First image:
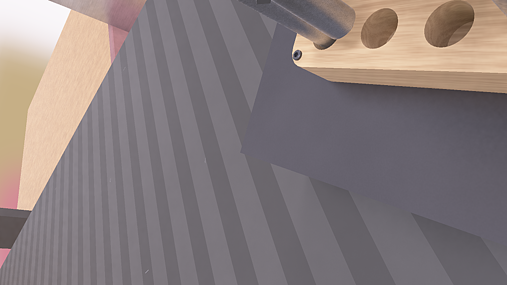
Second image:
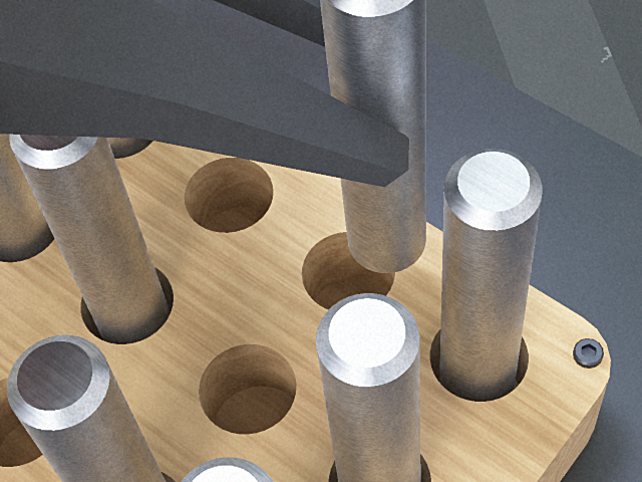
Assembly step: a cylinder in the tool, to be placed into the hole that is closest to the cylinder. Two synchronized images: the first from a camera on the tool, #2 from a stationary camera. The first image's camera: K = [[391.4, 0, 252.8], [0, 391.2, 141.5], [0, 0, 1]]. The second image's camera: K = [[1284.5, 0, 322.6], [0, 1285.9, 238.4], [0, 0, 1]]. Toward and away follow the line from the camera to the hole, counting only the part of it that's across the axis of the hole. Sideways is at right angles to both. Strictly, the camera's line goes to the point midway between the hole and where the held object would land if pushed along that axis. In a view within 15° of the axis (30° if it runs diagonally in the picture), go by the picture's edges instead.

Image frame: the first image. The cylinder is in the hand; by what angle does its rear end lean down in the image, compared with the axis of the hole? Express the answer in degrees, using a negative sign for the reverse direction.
-1

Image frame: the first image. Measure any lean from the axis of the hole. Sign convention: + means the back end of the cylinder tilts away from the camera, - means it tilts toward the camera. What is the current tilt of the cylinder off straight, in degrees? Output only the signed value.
+2

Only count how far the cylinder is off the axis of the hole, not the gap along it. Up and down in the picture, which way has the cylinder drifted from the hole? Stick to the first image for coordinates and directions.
Down

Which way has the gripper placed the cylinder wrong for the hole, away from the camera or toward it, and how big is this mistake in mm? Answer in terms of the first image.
Away from the camera, 4.4 mm.

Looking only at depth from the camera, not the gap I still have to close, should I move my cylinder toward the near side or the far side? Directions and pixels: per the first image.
Toward the near side.
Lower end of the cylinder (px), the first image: [344, 25]
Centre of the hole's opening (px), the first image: [378, 28]
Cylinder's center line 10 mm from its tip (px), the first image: [327, 13]
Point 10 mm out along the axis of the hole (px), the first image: [363, 18]
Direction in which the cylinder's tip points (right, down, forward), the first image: [0.77, 0.25, 0.59]
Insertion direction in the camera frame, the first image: [0.77, 0.21, 0.61]
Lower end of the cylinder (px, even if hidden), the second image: [387, 243]
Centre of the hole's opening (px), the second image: [348, 271]
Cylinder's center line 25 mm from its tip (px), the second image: [382, 165]
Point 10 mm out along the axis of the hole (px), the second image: [345, 242]
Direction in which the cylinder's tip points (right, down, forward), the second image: [0.07, 0.47, 0.88]
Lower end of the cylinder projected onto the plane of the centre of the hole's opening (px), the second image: [388, 278]
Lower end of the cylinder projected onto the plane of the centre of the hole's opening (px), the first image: [362, 36]
